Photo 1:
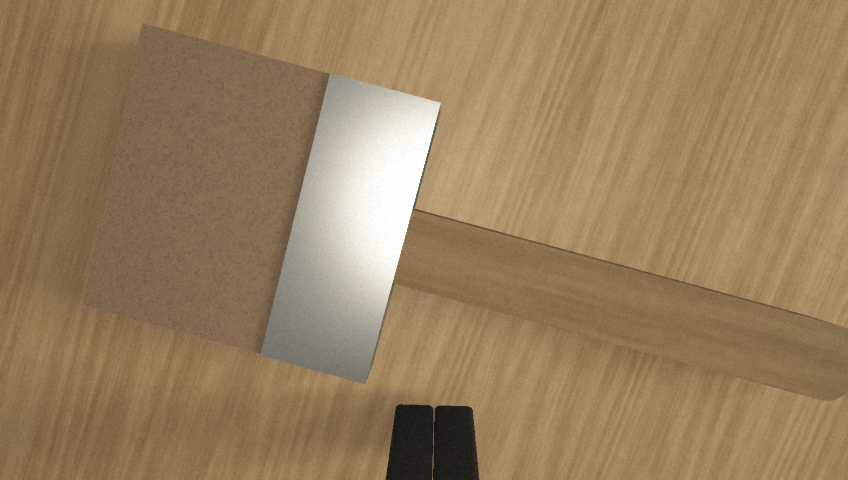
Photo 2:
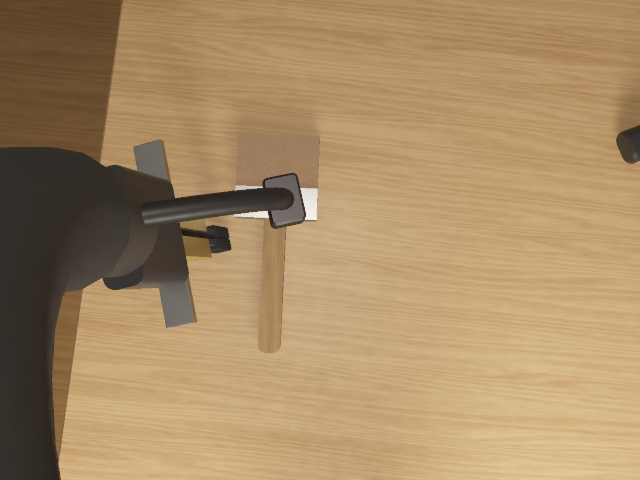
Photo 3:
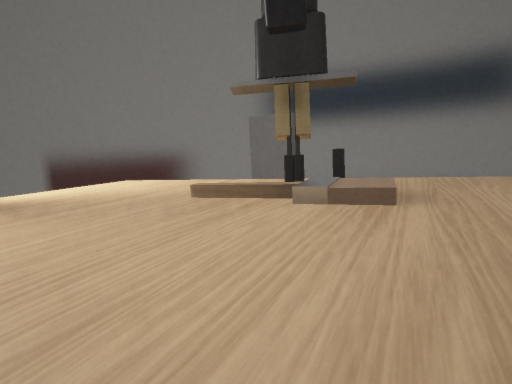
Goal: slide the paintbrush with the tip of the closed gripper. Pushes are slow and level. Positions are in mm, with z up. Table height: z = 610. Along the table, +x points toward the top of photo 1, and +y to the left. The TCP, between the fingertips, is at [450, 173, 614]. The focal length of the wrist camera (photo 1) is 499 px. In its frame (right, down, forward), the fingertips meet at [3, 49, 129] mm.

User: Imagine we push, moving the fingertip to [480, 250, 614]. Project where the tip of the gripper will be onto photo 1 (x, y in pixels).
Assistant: [133, 314]

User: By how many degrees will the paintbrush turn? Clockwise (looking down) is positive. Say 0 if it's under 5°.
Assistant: 0
